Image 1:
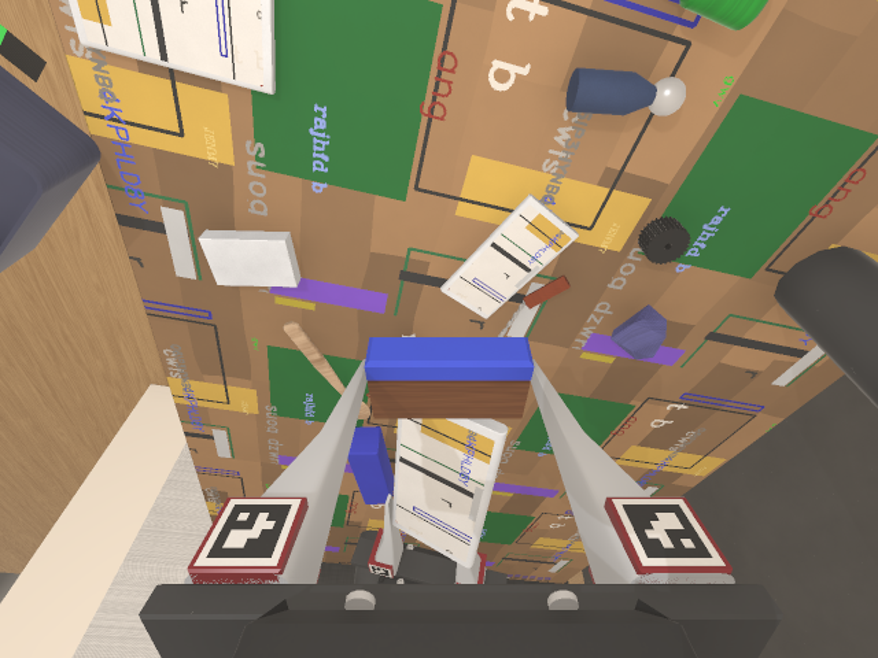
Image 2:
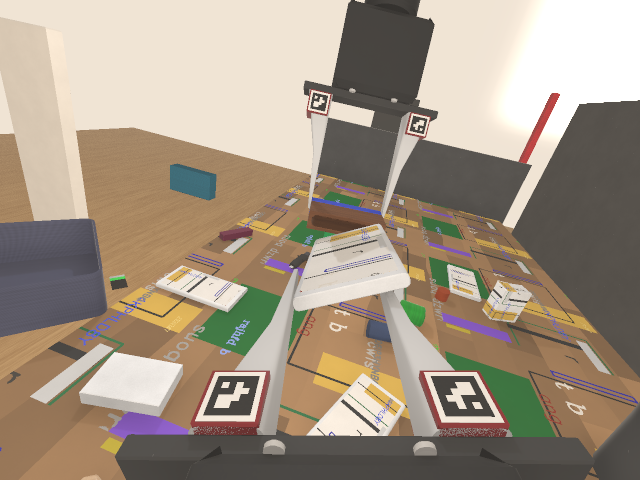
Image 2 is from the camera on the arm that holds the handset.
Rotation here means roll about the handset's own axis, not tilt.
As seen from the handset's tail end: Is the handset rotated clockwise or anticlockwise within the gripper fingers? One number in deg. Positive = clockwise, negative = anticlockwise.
-15
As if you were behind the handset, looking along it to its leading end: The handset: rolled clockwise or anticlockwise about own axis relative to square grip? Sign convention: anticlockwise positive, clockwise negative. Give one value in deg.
15
